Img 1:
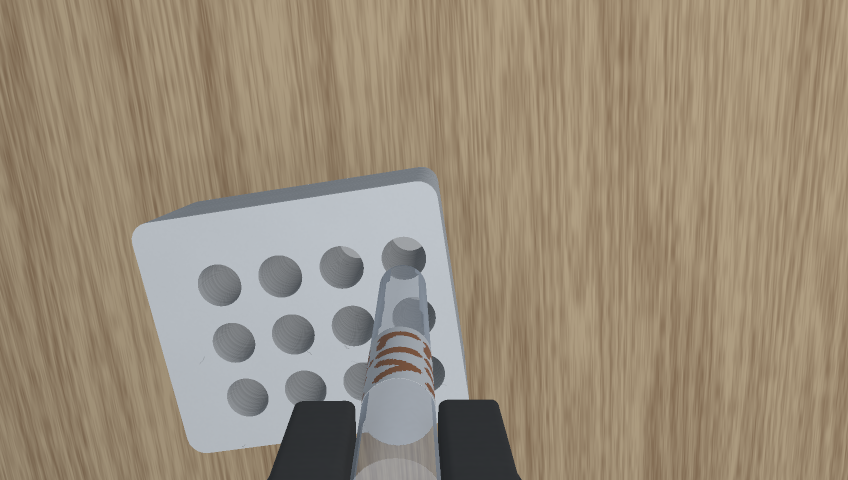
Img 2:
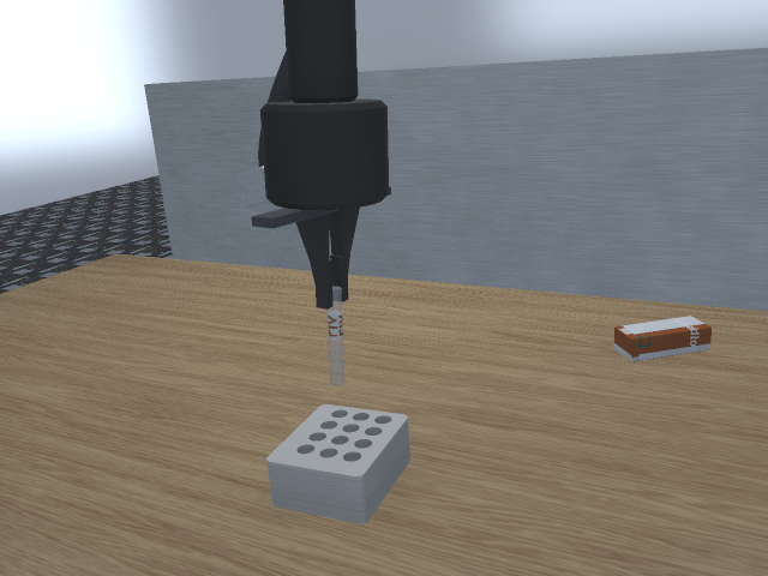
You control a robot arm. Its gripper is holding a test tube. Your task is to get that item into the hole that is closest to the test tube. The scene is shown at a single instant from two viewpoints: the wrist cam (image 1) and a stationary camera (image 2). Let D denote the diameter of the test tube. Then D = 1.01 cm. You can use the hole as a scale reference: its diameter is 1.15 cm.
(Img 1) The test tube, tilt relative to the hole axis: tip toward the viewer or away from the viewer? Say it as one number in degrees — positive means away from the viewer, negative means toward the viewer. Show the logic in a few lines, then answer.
If it were straight, the test tube would be seen about 18° from end-on
It's seen about 20° from end-on
Its rear end leans 20 - 18 = 2° away from the viewer, so its tip points toward the viewer
Answer: -2

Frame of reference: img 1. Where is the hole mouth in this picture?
(403, 258)

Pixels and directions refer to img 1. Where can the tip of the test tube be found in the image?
(402, 285)

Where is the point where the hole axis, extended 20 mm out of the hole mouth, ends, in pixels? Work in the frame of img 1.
(398, 281)

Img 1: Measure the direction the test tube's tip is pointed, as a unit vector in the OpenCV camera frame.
[-0.03, -0.26, 0.96]

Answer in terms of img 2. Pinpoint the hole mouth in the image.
(339, 413)

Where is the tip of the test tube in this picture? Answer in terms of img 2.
(337, 383)

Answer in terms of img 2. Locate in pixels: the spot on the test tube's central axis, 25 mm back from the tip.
(336, 349)

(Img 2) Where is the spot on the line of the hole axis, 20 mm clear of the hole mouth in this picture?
(337, 387)

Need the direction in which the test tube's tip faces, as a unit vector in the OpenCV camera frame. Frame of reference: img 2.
[0.02, 0.96, 0.28]

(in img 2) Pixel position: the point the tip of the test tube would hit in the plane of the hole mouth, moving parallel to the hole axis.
(340, 413)

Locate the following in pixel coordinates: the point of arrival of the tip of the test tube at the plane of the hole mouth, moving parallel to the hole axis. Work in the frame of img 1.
(408, 258)

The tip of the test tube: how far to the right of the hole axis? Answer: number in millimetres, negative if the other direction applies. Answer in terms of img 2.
0.7

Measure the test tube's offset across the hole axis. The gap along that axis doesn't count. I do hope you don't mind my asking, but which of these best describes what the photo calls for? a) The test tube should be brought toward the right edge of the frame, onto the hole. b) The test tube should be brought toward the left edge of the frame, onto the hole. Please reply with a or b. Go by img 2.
b
